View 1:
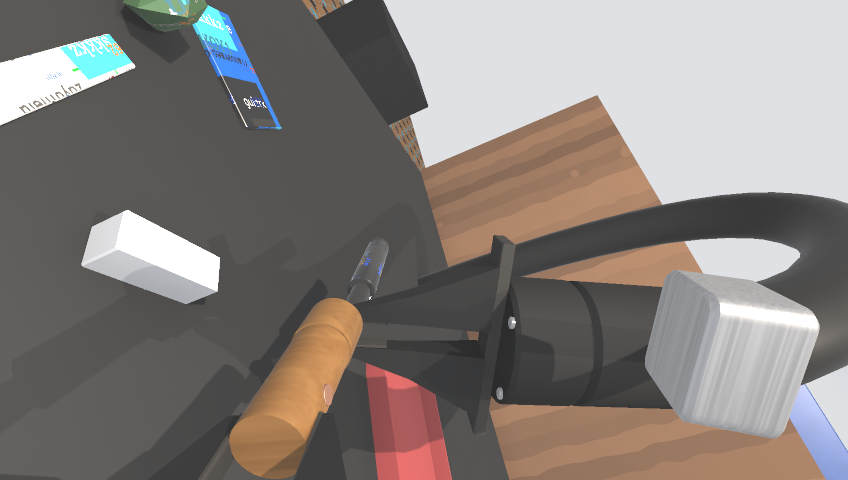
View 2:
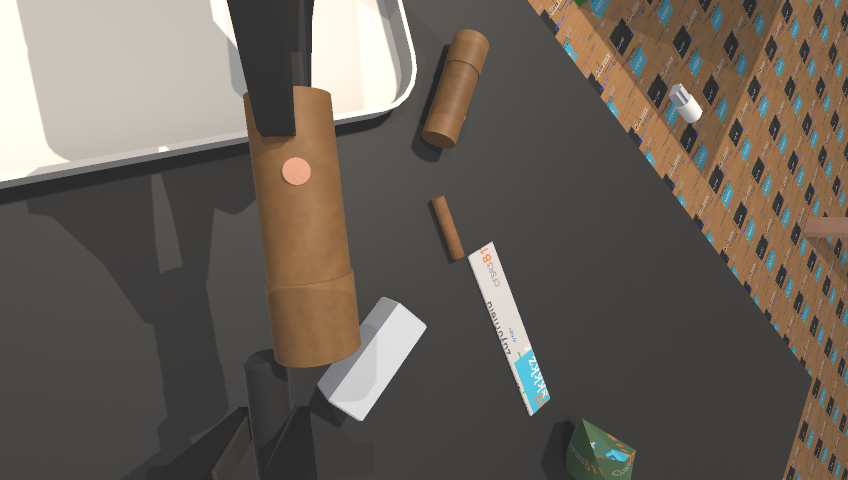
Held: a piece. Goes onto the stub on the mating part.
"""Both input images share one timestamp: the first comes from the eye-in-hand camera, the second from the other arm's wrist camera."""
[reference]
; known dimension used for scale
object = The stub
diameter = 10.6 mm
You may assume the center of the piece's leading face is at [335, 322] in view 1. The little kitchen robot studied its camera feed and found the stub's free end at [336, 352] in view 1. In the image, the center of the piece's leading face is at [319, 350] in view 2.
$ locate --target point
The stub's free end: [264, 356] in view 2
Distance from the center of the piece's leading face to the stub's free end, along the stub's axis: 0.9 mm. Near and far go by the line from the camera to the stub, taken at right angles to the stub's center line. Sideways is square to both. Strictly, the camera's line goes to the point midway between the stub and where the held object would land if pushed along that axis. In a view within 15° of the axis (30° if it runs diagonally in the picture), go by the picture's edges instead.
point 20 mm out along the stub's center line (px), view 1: [324, 381]
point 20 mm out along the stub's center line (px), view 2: [256, 281]
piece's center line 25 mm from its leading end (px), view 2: [307, 255]
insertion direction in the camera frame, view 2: [0.04, 0.98, 0.18]
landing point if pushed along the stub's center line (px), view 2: [319, 353]
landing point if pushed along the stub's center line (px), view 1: [336, 321]

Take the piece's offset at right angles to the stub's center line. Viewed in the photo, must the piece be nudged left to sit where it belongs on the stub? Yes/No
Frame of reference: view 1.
No

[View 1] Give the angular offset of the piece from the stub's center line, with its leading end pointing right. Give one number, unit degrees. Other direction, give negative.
2.0

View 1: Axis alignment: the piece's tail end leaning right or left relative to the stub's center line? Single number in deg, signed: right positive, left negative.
-2.0

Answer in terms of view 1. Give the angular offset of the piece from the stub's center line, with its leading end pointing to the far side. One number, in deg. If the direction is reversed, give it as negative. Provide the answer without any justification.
-3.4

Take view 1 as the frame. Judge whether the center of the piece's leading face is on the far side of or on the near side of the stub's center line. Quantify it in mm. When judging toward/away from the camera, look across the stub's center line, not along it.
near side, 13.1 mm

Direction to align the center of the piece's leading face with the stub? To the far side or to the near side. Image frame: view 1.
far side
